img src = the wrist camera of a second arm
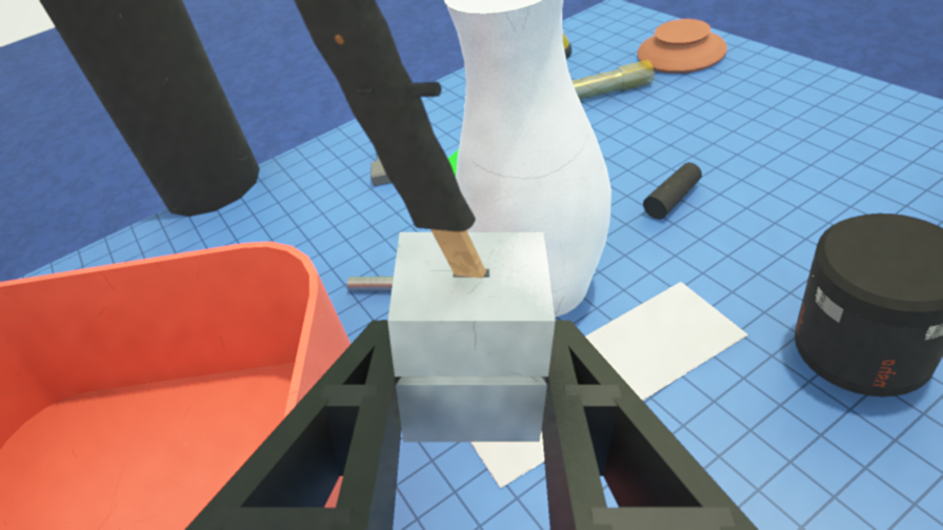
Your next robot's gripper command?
Swing the gripped piece's tail end 19° right and 4° farther from the camera, pivoting on its tip. Roll it 26° counterclockwise, as seen from its tail end. Move the gripped piece 1 mm farther from the camera. Then slide it straight in.
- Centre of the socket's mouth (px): [471, 273]
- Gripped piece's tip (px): [470, 273]
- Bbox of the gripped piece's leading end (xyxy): [454, 268, 486, 278]
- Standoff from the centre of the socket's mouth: 1 mm
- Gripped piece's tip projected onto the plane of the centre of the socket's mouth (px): [470, 279]
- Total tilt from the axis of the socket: 19°
